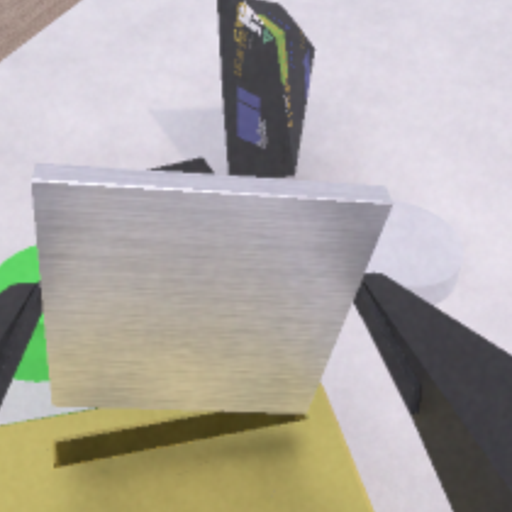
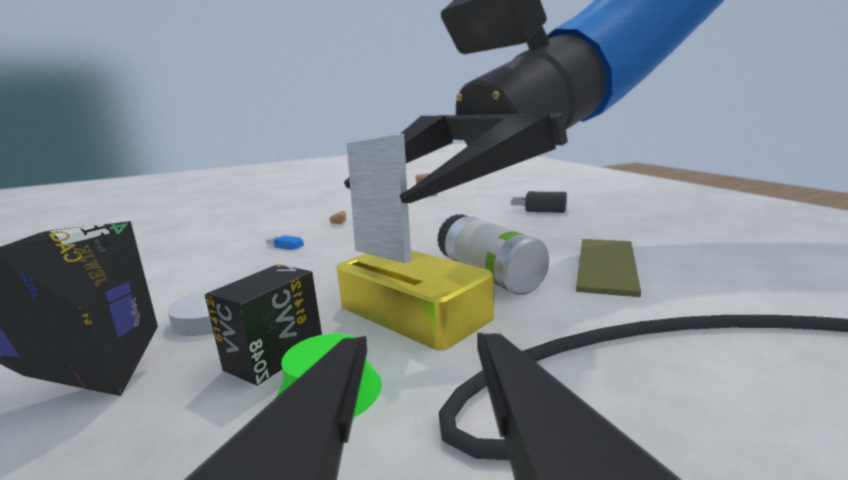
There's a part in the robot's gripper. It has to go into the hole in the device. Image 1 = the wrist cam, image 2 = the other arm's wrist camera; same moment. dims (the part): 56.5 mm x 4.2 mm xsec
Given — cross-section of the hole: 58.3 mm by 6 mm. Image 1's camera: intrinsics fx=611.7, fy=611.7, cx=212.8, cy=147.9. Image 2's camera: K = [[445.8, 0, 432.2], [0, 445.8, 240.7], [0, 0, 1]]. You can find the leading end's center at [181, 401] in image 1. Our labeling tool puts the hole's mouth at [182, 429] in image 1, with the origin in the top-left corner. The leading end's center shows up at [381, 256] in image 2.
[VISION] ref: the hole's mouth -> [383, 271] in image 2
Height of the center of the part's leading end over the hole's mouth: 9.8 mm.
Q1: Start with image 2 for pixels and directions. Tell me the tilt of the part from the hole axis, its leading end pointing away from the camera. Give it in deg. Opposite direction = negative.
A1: -9
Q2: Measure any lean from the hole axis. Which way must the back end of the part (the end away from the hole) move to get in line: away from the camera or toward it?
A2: Toward it
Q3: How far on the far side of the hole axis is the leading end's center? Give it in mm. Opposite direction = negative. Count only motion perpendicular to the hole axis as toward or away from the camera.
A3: 0.0
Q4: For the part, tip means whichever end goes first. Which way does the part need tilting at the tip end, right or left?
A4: Right
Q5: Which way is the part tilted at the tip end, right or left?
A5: Left
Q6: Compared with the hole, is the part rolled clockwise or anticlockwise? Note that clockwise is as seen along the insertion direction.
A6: clockwise
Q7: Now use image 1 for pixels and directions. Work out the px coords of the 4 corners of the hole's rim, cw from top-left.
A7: [54, 440], [298, 395], [306, 417], [53, 466]
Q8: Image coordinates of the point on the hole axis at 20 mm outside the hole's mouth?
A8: [179, 374]
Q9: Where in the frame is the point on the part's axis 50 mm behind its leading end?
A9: [205, 251]
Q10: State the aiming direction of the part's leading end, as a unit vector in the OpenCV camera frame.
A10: [-0.12, 0.78, 0.62]
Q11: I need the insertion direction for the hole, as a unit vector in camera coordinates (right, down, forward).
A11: [0.00, 0.84, 0.55]
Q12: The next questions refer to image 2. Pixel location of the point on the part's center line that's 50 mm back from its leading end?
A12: [374, 168]
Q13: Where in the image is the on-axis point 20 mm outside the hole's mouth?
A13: [380, 239]
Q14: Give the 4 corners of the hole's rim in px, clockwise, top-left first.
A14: [349, 263], [357, 260], [422, 281], [414, 284]
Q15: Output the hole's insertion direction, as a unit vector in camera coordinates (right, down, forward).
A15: [0.06, 0.95, 0.31]
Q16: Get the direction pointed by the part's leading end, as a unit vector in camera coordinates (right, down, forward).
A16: [0.05, 0.99, 0.16]
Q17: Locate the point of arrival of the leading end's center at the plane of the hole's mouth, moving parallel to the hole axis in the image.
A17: [382, 271]
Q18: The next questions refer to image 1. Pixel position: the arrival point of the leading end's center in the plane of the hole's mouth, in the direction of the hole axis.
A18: [183, 427]
